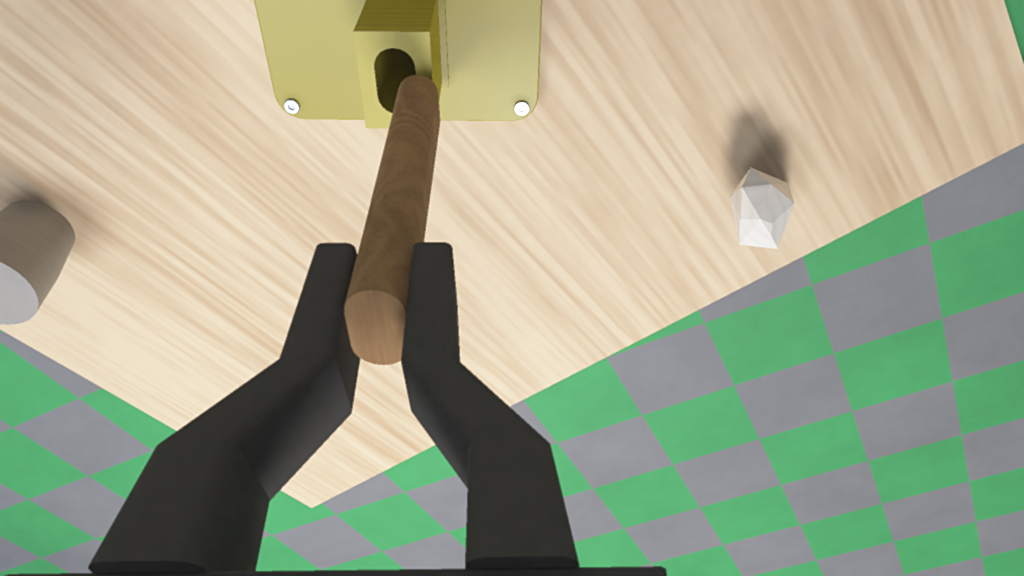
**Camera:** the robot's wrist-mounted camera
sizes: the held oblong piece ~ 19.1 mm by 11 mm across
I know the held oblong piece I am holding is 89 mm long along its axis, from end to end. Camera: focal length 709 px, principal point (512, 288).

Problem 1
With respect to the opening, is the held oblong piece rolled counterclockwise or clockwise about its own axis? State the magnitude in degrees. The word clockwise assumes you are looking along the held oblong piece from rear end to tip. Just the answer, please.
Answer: counterclockwise, 1°

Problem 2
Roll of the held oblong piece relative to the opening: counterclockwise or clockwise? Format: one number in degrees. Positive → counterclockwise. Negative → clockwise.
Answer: +1

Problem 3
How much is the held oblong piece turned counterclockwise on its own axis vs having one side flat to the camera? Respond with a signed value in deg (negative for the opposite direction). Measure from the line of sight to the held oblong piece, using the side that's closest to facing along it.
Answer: +15

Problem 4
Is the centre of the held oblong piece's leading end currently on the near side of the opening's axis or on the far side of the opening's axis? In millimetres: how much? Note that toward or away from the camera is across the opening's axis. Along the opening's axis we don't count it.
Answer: far side, 4.7 mm

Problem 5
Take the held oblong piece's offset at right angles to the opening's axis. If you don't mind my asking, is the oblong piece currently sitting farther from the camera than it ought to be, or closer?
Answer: farther

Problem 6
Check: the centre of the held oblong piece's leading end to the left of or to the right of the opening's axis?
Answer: right

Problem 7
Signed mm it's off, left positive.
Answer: -7.8 mm

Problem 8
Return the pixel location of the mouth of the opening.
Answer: (396, 82)

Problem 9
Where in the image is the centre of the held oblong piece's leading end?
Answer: (419, 107)

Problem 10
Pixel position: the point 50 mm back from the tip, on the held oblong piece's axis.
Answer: (400, 208)

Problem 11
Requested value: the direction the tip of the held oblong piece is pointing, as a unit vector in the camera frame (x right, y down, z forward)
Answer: [-0.01, -0.65, 0.76]

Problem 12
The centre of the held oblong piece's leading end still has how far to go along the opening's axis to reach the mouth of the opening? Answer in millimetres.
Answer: 1.6 mm

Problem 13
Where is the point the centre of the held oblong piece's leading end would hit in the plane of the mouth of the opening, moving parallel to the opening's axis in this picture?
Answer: (420, 104)

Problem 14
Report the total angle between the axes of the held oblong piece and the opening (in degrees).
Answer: 0°
